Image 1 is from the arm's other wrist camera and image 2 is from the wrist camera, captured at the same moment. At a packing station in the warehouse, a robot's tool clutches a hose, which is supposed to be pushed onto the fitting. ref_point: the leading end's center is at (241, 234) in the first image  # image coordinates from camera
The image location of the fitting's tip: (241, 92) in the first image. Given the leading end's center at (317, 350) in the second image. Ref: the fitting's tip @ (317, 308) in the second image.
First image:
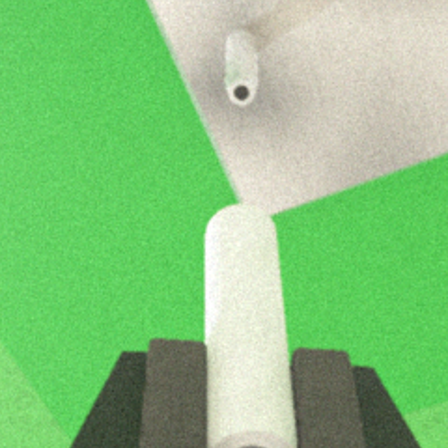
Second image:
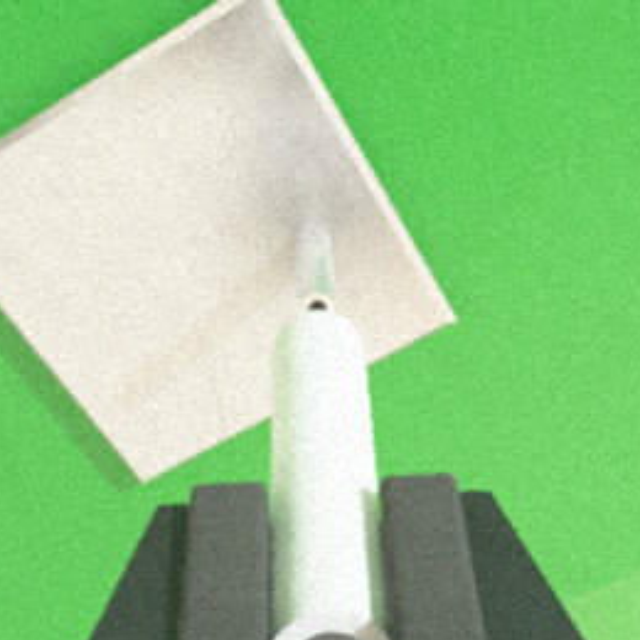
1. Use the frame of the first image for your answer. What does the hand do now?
Shift the hose 7 mm toward the camera. Then guide it straight on.

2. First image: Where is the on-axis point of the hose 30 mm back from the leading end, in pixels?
(248, 398)

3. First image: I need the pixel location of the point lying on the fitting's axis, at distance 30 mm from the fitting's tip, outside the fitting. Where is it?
(241, 211)

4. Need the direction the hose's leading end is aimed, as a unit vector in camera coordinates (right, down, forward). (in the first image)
[-0.03, -0.63, 0.77]

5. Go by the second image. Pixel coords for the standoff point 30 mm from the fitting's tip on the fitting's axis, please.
(332, 469)

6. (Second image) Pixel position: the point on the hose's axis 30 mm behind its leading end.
(327, 568)

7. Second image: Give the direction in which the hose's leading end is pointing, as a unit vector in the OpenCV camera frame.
[-0.03, -0.63, 0.77]

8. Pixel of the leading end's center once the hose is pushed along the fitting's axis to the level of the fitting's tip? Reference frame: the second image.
(308, 243)

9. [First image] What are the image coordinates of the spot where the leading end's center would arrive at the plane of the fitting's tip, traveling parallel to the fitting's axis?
(241, 146)

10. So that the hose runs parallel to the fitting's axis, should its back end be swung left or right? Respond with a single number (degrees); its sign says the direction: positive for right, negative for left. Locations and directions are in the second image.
+1

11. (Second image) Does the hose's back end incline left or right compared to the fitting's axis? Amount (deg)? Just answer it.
Left, 1 deg
